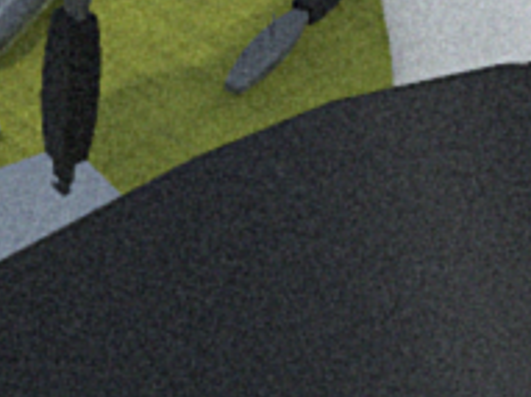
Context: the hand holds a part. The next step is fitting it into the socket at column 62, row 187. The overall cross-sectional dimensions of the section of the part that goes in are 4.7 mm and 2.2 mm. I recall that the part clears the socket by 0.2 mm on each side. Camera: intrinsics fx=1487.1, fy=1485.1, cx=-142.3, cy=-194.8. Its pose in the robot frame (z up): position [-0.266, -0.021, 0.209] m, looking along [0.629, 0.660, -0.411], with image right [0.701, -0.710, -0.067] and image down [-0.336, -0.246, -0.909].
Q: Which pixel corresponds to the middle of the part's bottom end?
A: (64, 179)
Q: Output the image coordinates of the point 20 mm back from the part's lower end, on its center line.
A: (70, 94)
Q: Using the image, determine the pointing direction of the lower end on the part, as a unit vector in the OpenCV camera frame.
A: [0.02, 0.86, 0.51]
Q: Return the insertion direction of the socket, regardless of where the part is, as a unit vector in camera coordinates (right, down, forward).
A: [0.07, 0.91, 0.41]
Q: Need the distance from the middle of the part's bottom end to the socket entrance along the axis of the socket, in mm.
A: 11.8
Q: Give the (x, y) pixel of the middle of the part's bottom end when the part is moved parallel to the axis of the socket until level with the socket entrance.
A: (65, 231)
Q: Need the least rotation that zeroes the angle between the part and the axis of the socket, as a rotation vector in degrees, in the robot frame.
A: [-6, 3, 0]
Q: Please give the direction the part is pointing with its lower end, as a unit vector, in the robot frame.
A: [0.05, 0.11, -0.99]
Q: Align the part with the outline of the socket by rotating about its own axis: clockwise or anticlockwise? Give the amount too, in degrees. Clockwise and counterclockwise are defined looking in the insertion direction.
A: Can't tell exactly from this view: probably between 29.0 degrees clockwise and 12.0 degrees anticlockwise. A closer look or another angle would help.
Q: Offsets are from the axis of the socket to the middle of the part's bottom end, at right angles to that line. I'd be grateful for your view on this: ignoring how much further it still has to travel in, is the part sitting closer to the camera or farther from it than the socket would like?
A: closer
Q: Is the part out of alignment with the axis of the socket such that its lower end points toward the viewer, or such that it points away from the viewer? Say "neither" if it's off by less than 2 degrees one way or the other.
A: Away
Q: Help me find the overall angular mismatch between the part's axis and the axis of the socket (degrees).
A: 6.7
